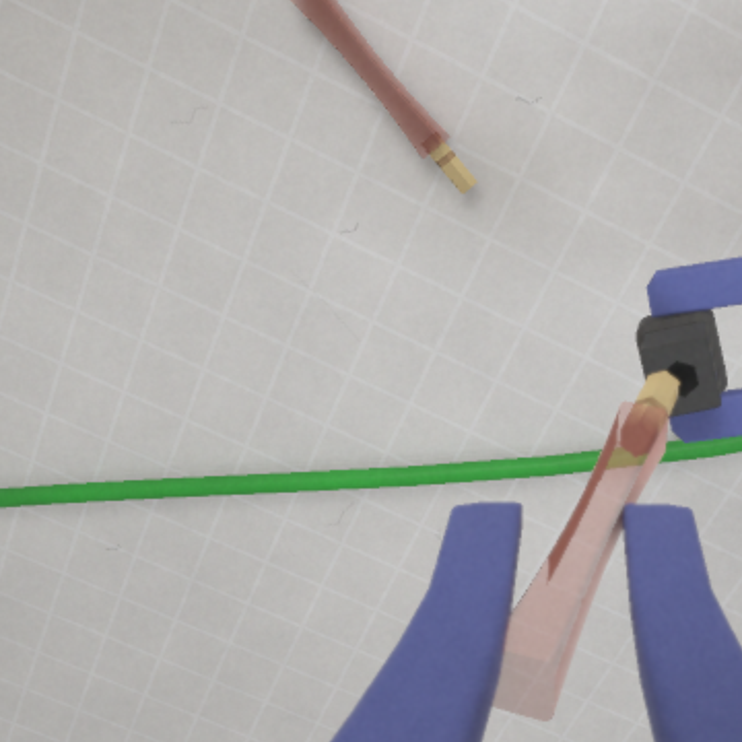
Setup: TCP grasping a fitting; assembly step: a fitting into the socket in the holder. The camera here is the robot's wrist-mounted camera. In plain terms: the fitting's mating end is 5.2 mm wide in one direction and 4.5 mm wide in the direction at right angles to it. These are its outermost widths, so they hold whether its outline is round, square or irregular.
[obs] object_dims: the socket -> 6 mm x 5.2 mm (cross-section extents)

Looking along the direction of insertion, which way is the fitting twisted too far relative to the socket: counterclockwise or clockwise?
clockwise

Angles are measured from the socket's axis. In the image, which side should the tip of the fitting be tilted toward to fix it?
Left

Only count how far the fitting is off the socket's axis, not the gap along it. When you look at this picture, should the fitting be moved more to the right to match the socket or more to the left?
right

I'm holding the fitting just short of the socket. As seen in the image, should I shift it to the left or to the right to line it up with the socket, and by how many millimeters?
To the right, 2 mm

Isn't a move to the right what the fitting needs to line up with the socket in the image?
Yes

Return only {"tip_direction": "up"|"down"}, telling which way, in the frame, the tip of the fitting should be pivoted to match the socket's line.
{"tip_direction": "down"}

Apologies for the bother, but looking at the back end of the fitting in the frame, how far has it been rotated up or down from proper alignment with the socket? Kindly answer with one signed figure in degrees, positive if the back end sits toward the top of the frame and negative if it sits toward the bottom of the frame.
-15°

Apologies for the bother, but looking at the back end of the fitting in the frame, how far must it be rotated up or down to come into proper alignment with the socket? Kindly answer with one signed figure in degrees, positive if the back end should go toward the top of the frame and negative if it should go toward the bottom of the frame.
+15°

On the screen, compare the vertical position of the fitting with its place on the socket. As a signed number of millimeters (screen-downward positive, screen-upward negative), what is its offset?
-2 mm

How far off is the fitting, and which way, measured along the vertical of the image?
2 mm toward the top
